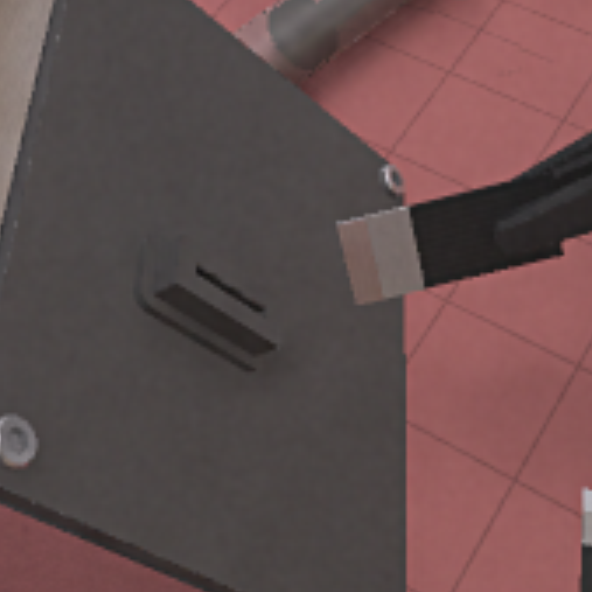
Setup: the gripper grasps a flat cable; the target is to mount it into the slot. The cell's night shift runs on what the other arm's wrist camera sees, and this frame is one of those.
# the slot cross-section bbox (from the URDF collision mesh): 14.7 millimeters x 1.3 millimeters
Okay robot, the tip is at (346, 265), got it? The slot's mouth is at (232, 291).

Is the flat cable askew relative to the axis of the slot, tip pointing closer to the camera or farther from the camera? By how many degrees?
Closer, 32°
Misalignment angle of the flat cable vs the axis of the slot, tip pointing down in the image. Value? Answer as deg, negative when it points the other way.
-11
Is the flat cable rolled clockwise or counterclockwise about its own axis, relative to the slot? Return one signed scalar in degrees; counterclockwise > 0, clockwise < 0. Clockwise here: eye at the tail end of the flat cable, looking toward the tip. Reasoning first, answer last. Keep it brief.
Across its tip, its midline runs from (336, 224) to (356, 304)
Matched to the slot, that would run from (339, 233) to (354, 294)
So it's rolled about 17° clockwise
So: -17
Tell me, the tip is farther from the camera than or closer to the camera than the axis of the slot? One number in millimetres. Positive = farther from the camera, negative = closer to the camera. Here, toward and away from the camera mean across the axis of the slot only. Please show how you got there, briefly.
Tip at (346, 265), slot at (232, 291)
Gap along the axis ≈ 17.2 mm
Pushed straight in, it lands at (257, 305)
Its miss has a component of 16.3 px farther from the camera
Scale that way ≈ 4.07 px/mm
Offset = 16.3 / 4.07 = 4.0 mm
So: 4.0
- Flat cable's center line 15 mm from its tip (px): (451, 239)
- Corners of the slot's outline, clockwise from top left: (197, 265), (266, 309), (266, 316), (197, 272)
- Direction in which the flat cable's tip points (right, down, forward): [-0.97, 0.24, 0.10]
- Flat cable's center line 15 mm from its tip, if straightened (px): (434, 226)
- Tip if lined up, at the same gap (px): (322, 249)
